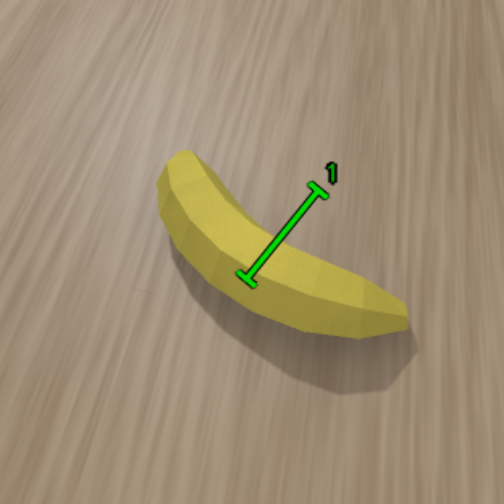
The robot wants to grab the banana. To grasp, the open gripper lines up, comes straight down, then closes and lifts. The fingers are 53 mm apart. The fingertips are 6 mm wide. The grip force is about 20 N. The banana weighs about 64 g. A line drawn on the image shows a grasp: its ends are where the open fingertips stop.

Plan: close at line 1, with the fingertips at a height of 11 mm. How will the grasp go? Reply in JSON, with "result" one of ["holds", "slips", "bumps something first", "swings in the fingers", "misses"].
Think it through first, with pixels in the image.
Open fingertips: (246, 278) and (318, 190)
Way in: a finger hits the banana at (235, 255).
Answer: {"result": "bumps something first"}
